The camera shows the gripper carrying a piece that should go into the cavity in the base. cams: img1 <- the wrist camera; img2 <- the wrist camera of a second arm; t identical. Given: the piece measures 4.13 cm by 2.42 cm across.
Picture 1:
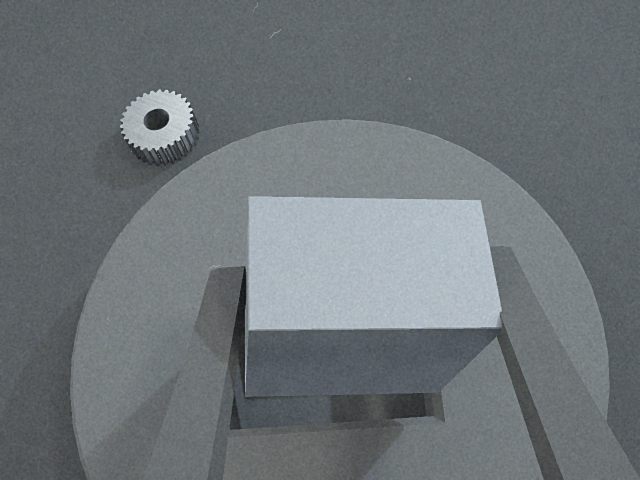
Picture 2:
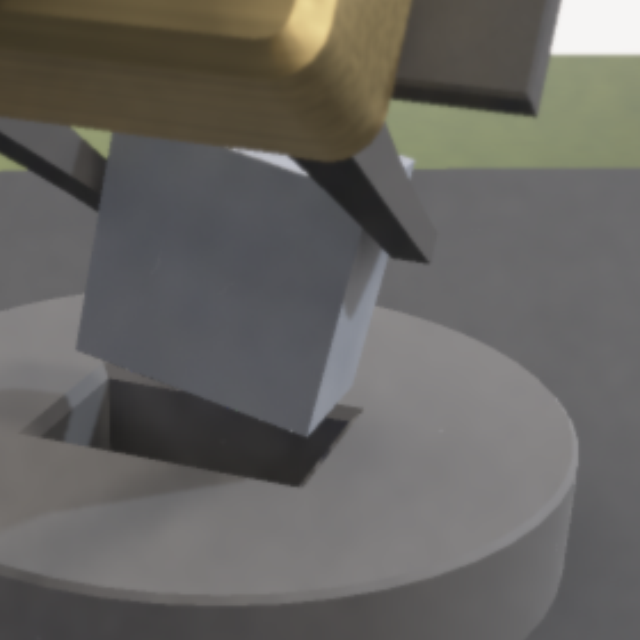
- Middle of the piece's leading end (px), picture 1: (339, 340)
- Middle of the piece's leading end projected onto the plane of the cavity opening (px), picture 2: (216, 422)

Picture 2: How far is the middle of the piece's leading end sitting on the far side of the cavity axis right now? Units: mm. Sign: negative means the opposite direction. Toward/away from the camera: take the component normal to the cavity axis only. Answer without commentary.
-0.5
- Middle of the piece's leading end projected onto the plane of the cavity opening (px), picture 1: (341, 352)

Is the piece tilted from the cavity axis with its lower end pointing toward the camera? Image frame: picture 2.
No

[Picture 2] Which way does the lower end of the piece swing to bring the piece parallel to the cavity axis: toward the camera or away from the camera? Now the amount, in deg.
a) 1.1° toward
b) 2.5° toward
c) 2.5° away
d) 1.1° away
b
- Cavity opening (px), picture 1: (326, 357)

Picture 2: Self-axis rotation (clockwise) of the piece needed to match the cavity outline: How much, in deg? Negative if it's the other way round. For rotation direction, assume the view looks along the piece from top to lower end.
-0.1
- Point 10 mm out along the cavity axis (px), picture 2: (195, 366)

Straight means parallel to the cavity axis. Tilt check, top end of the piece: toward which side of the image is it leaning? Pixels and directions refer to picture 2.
Right

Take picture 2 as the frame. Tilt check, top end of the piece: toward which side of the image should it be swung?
Left
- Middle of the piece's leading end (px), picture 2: (217, 369)
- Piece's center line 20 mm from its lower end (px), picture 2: (242, 257)
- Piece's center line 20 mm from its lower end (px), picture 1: (354, 305)
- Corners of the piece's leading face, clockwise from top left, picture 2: (75, 350), (135, 306), (352, 386), (306, 438)
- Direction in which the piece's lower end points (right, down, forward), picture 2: [-0.22, 0.80, 0.56]
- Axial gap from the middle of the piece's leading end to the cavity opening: 9.8 mm
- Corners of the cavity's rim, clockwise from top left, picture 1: (228, 305), (419, 290), (435, 414), (227, 428)
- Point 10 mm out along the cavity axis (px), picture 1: (323, 344)

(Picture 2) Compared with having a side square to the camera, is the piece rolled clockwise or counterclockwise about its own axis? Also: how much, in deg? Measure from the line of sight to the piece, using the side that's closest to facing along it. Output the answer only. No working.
16.6° clockwise
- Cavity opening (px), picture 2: (195, 420)
